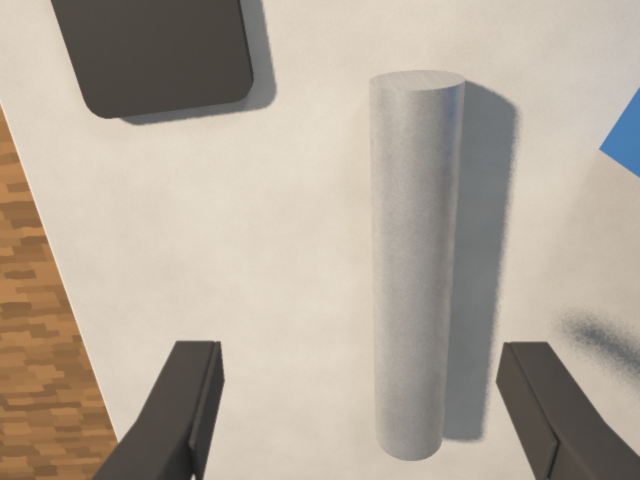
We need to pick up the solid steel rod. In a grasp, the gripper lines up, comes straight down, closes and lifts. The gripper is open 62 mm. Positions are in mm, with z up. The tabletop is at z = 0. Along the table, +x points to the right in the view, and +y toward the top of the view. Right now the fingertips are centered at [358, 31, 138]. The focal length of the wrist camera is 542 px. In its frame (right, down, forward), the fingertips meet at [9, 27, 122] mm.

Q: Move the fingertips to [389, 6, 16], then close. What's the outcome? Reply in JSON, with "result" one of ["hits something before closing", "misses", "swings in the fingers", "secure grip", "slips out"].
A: {"result": "swings in the fingers"}

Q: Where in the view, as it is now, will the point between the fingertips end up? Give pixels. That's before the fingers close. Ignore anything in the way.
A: [411, 222]

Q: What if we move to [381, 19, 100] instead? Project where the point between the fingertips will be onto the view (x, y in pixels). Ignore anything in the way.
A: [431, 306]

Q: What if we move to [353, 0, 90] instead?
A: [333, 337]
